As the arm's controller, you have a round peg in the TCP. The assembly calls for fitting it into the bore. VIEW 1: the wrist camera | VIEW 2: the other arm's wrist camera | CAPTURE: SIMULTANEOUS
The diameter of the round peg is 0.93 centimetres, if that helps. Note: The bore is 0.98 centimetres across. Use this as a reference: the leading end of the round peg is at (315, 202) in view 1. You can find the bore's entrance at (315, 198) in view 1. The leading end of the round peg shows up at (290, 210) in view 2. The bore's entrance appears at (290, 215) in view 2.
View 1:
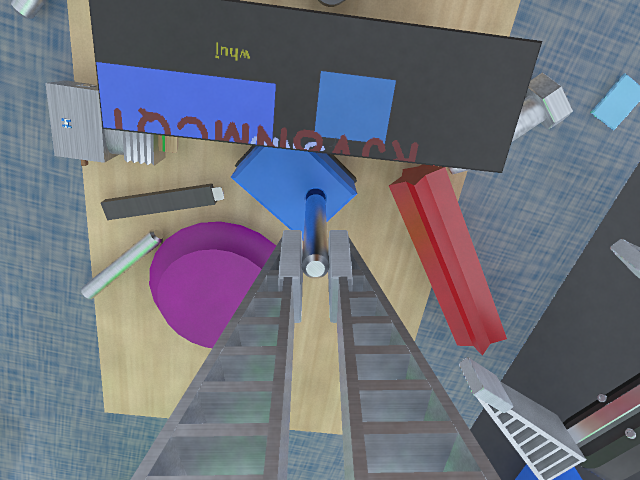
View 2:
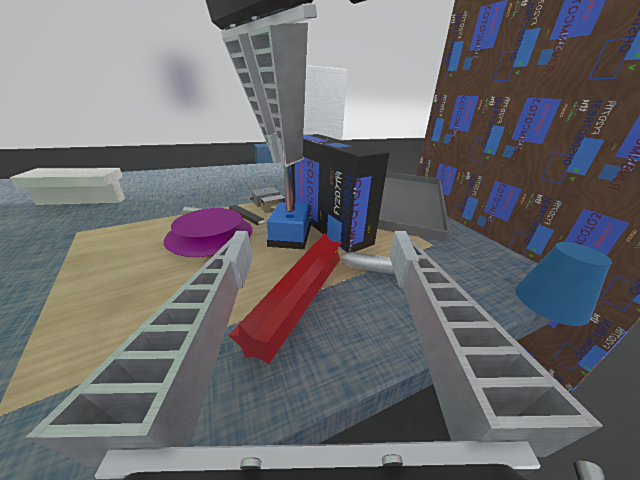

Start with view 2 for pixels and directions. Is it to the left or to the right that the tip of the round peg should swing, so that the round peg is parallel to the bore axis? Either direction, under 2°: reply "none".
none
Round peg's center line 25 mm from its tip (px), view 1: (315, 223)
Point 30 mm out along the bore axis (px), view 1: (315, 222)
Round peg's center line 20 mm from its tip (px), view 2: (289, 192)
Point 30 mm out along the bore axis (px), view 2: (289, 187)
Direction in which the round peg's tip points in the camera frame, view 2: [-0.04, 0.87, 0.49]
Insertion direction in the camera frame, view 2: [-0.04, 0.87, 0.49]
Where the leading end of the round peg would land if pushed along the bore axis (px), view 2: (290, 215)
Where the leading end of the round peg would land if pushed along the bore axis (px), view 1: (315, 198)
